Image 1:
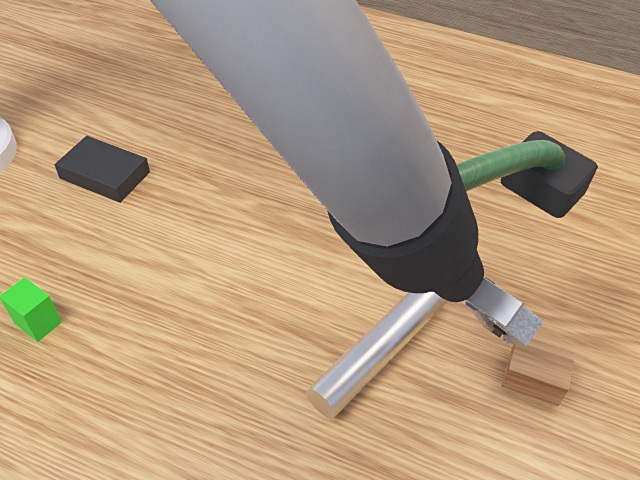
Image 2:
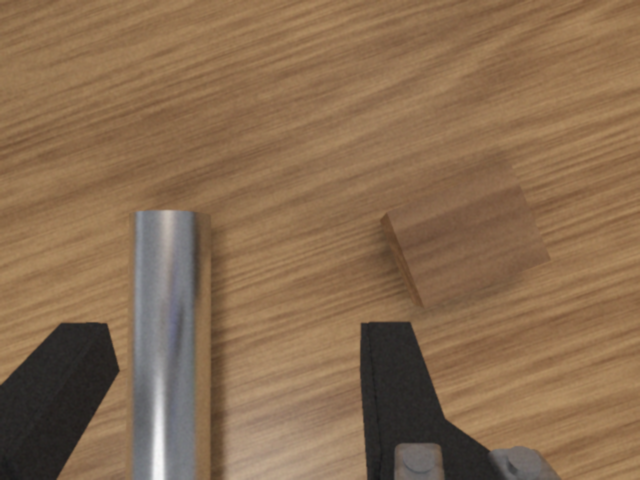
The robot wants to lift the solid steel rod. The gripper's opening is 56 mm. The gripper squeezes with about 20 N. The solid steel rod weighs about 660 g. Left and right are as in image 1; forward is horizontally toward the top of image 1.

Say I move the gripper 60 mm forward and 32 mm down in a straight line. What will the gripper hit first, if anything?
Nothing
